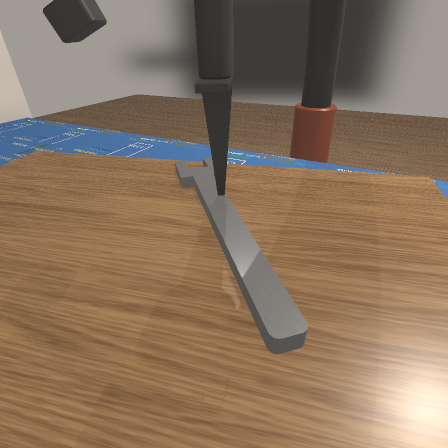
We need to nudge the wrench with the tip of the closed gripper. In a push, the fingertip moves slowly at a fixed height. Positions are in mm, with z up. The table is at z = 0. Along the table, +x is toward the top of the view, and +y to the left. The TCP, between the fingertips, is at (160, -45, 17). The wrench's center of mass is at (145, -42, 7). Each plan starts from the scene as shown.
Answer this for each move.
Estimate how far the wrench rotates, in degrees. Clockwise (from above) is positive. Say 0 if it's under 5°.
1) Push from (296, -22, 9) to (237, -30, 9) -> 0
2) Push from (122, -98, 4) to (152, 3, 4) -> 20
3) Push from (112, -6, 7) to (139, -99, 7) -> -29
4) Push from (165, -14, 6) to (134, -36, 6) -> 0
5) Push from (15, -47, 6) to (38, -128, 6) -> -21
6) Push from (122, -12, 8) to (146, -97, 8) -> -28
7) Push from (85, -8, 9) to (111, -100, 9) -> -25
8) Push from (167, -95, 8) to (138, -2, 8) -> -18
